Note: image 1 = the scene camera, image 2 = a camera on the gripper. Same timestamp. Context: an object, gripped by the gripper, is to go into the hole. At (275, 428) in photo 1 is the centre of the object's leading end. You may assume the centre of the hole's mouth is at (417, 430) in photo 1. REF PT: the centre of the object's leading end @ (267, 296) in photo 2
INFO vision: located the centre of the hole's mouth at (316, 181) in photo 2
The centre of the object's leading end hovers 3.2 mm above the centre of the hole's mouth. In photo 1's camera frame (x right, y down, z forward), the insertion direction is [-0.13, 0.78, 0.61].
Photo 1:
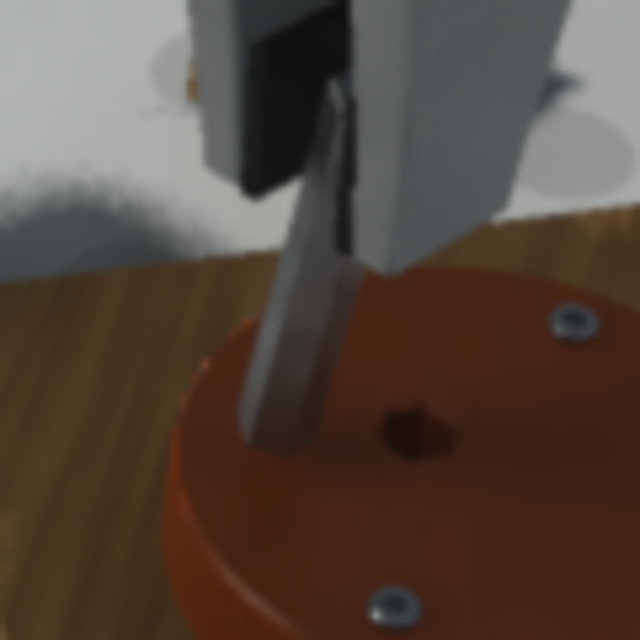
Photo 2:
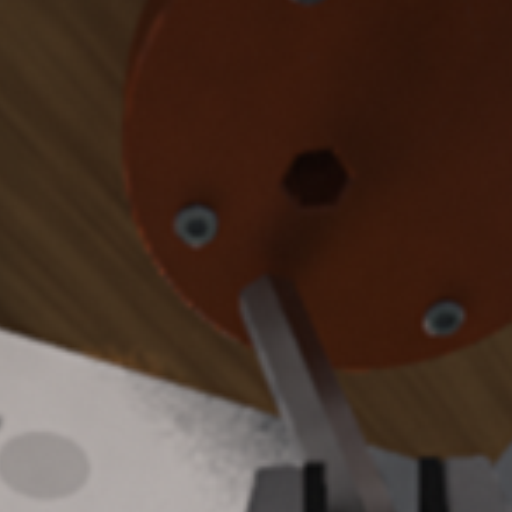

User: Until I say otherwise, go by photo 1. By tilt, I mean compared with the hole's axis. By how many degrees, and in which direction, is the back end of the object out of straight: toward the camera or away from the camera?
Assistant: 10°, toward the camera

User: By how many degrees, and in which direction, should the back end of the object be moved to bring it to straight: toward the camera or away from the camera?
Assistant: 10°, away from the camera

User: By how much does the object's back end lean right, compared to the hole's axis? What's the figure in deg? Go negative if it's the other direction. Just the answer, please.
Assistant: 5

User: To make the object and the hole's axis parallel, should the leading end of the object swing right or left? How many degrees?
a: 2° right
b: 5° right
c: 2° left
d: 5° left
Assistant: b

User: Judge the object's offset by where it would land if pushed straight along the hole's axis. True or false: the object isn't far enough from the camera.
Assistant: True

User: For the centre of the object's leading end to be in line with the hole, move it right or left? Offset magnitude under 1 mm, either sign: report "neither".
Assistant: right

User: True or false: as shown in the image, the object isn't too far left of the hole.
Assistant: False

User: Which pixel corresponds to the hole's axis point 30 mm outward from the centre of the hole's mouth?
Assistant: (452, 211)

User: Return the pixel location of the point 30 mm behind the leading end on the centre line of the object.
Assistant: (326, 248)

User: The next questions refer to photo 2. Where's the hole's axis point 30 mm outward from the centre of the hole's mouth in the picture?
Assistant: (345, 320)

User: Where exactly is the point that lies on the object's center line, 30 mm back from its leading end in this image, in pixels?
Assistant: (332, 453)

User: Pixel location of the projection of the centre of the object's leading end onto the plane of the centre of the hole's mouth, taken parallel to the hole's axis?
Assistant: (265, 282)

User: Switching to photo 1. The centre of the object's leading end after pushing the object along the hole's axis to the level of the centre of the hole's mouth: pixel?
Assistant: (272, 451)
